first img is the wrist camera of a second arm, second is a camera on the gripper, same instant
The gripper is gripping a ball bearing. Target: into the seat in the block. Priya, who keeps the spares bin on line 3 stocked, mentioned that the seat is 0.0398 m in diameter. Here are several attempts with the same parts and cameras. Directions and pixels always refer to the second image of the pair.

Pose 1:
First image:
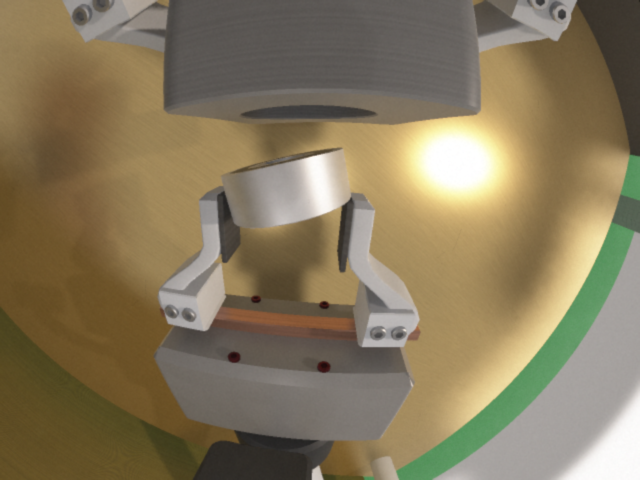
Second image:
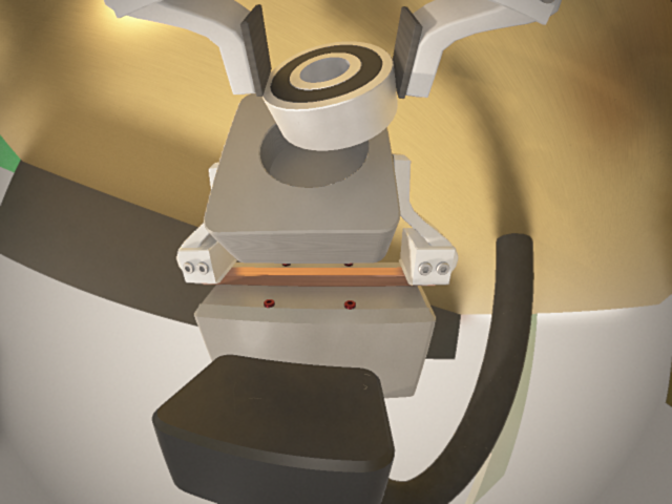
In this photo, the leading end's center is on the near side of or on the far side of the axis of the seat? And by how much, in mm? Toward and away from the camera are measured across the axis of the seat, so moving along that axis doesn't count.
Far side, 1.5 mm
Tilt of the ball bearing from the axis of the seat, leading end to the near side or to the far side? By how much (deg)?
Near side, 1 degree
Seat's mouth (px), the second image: (313, 142)
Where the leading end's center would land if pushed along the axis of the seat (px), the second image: (338, 137)
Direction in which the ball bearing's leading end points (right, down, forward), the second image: [0.26, 0.35, 0.90]

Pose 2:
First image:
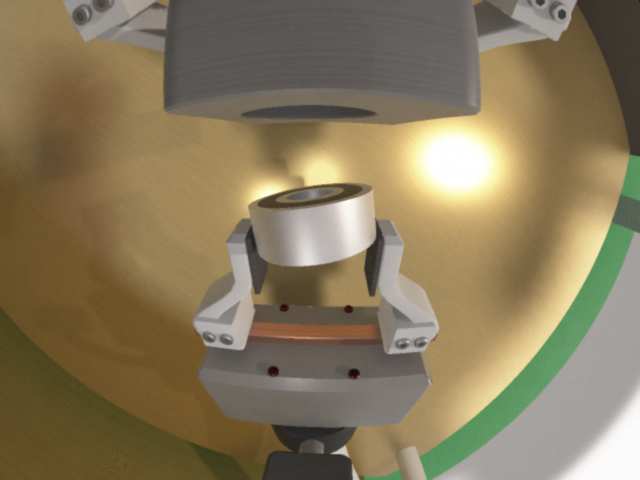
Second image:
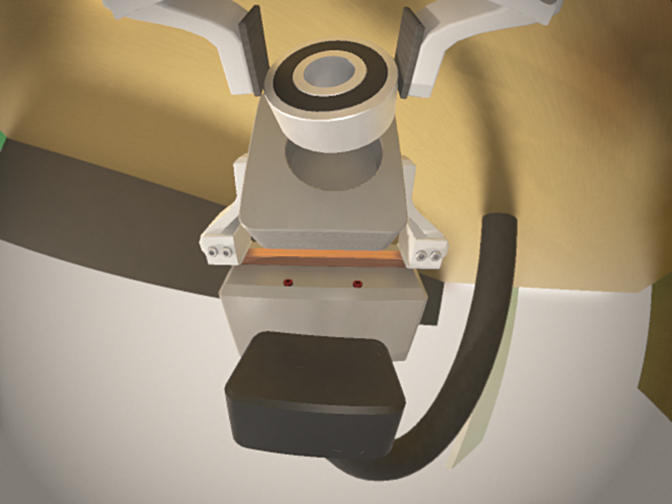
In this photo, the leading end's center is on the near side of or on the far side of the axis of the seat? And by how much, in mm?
Far side, 0.2 mm
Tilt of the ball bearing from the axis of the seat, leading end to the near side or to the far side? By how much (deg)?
Far side, 2 degrees
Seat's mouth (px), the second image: (334, 147)
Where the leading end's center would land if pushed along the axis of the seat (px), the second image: (334, 146)
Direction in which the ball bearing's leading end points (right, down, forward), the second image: [0.16, 0.18, 0.97]

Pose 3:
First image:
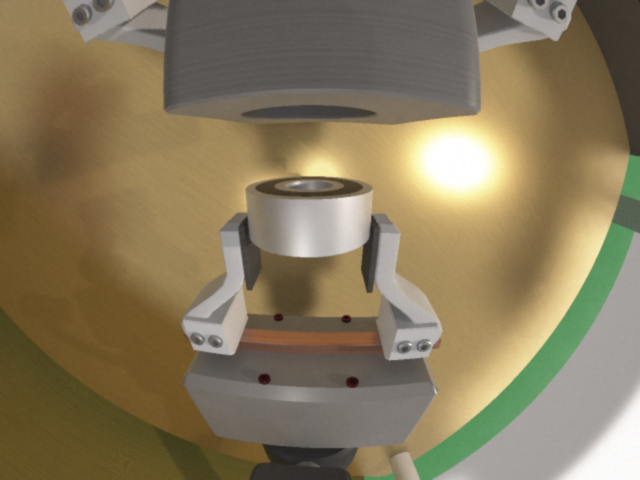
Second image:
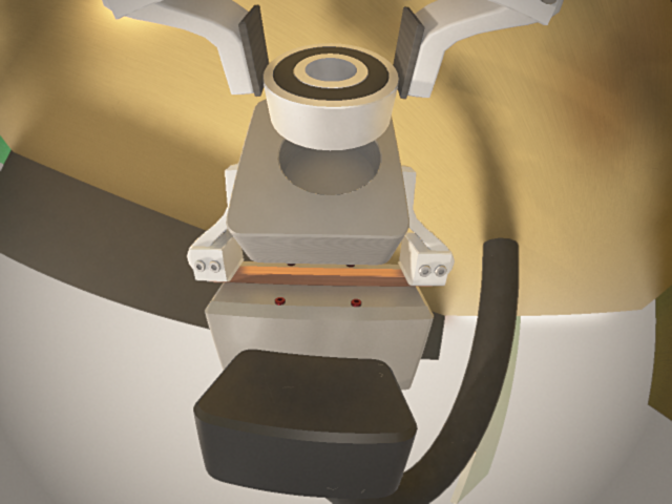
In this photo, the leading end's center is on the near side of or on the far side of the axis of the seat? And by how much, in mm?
0.0 mm
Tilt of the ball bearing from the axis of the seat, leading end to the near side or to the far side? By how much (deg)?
0 degrees
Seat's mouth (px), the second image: (329, 152)
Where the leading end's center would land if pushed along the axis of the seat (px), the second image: (329, 152)
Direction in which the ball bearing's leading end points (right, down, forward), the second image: [0.01, 0.35, 0.94]

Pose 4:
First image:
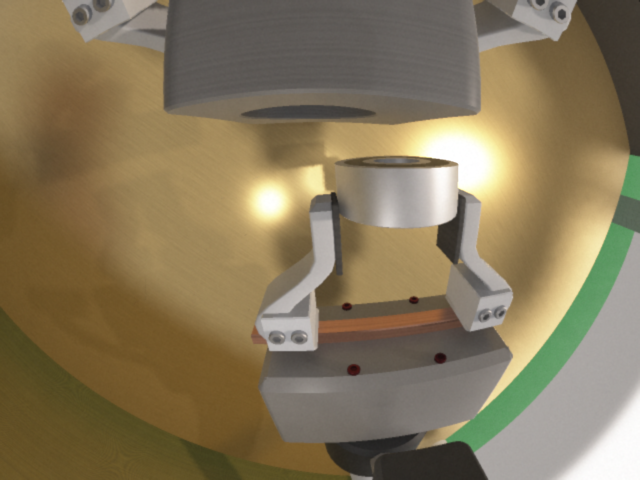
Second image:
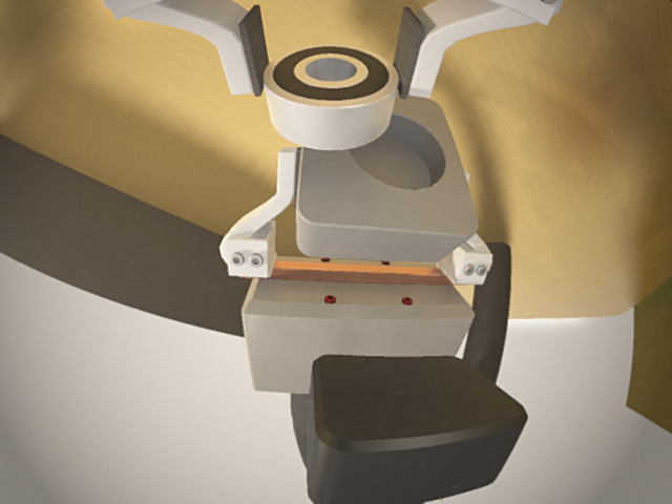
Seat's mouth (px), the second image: (398, 145)
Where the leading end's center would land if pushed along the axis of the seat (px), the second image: (326, 136)
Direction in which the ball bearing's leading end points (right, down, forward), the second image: [0.01, 0.35, 0.94]

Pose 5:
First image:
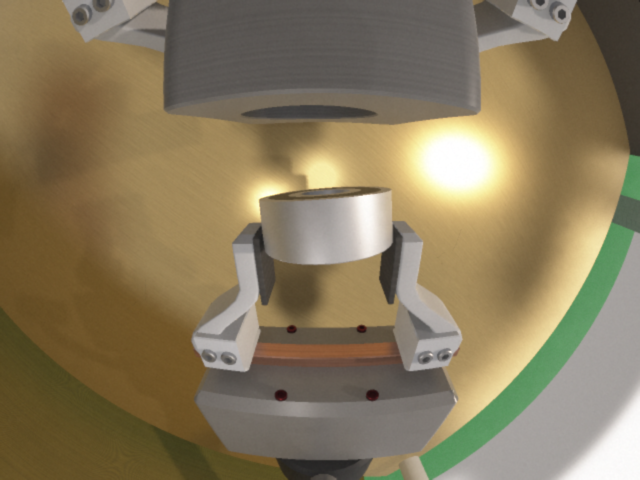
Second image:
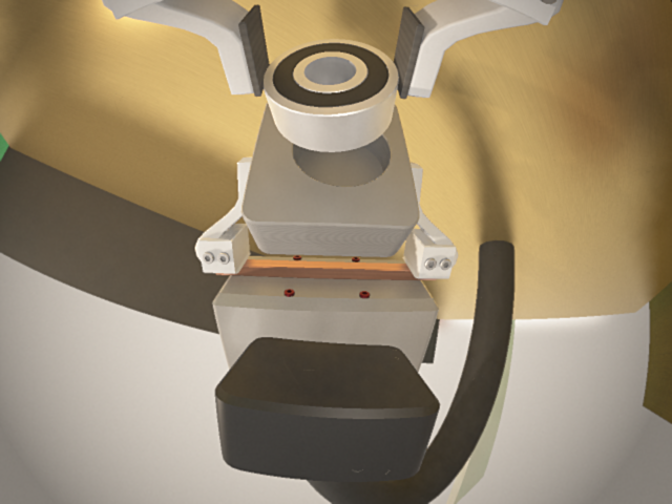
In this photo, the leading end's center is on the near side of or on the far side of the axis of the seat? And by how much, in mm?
Near side, 4.1 mm
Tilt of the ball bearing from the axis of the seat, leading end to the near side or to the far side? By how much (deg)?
Far side, 7 degrees
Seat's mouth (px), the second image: (342, 146)
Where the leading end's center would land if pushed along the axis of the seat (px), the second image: (330, 153)
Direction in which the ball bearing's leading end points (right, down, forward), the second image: [0.07, 0.25, 0.96]
